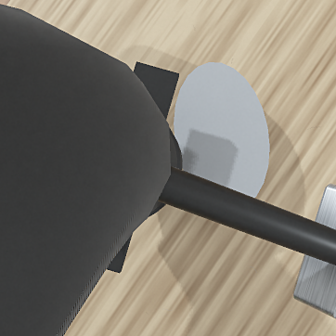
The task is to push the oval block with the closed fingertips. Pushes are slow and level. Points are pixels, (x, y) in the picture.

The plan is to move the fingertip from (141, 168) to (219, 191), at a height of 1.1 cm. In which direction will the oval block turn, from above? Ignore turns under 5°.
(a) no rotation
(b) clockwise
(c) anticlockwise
c
